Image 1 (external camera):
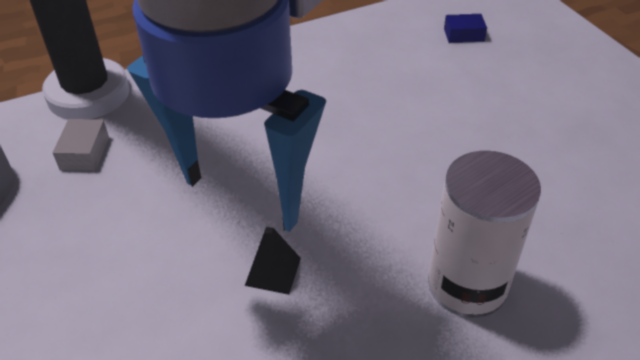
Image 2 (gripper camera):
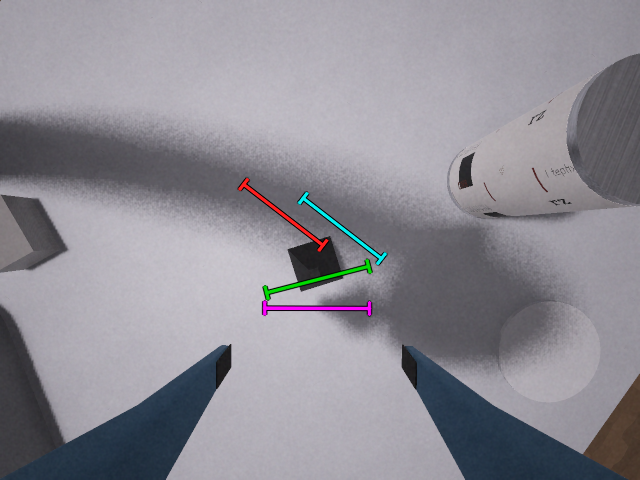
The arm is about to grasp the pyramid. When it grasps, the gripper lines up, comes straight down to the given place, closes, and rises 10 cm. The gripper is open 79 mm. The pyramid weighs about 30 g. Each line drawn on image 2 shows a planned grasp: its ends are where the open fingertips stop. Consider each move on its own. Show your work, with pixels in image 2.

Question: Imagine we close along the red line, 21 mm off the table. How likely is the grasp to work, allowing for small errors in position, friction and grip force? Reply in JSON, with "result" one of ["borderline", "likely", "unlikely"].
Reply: Open fingertips: [243, 184] and [322, 245]
Way in: a finger hits the pyramid at [322, 254].
Answer: {"result": "unlikely"}

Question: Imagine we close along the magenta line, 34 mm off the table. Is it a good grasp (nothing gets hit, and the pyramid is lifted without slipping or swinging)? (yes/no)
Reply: Open fingertips: [264, 308] and [369, 308]
Way in: clear.
Between the pads: nothing. They close 13 mm to the side of it.
Answer: no

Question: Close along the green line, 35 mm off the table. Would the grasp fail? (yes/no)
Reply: Open fingertips: [266, 292] and [368, 266]
Way in: clear.
The fingers overlap it by 20 mm from their tips.
Width at the pads: 18 mm
Once gripped, the pads press on it about 15° from head-on.
Weight: about 30 g
Center of mass: [315, 266], 6 mm horizontally from the middle of where it's gripped
The pads can hold that.
Answer: no
